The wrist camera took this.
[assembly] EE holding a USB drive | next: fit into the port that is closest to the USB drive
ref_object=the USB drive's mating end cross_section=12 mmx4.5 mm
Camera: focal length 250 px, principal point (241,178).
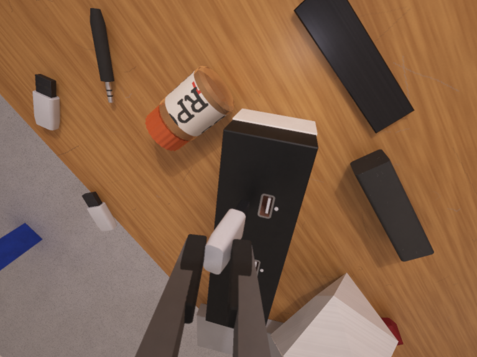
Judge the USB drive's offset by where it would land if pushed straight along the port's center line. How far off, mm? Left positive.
10 mm

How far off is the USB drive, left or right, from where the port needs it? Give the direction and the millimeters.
10 mm left

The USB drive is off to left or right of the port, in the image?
Left

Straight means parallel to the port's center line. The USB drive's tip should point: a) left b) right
a
